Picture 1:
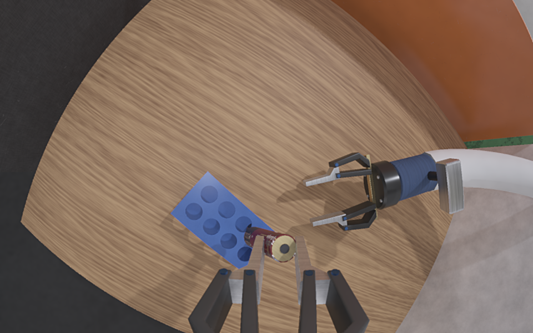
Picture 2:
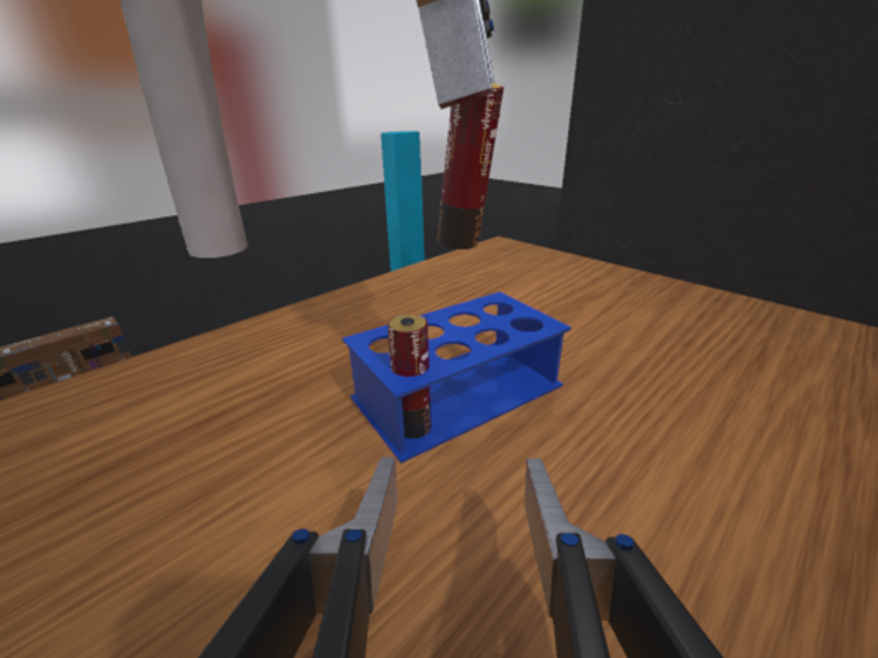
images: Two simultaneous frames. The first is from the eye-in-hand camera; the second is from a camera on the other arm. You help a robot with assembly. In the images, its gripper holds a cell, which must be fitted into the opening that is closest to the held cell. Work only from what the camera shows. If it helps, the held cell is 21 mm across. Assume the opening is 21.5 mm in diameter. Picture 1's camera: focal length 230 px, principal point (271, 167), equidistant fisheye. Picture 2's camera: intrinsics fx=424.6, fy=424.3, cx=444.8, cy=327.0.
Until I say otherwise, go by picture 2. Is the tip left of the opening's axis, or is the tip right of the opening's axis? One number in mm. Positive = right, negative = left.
2
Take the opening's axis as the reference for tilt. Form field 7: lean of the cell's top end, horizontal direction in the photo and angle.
Right, 7°
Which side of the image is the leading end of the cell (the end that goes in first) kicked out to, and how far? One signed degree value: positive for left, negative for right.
7°
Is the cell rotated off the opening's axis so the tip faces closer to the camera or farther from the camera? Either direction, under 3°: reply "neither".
Farther
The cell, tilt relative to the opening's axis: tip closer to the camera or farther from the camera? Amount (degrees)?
8° farther
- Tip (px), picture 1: (253, 236)
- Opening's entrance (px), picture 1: (243, 224)
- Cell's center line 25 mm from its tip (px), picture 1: (262, 240)
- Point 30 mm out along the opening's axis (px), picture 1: (247, 230)
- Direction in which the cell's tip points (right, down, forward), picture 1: [-0.38, 0.16, 0.91]
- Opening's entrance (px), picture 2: (453, 350)
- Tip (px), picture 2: (457, 240)
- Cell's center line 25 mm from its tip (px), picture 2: (464, 192)
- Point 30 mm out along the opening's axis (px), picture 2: (453, 303)
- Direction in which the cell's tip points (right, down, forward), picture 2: [-0.11, 0.80, 0.59]
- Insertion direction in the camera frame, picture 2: [0.01, 0.88, 0.47]
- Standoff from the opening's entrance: 65 mm
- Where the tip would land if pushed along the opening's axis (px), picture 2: (457, 350)
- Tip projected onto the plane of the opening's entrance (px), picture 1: (243, 222)
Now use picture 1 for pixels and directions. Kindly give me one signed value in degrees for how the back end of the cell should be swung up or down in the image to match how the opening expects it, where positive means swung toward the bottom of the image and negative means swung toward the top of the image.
+8°
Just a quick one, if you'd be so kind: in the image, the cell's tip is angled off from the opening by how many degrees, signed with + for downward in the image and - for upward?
+8°
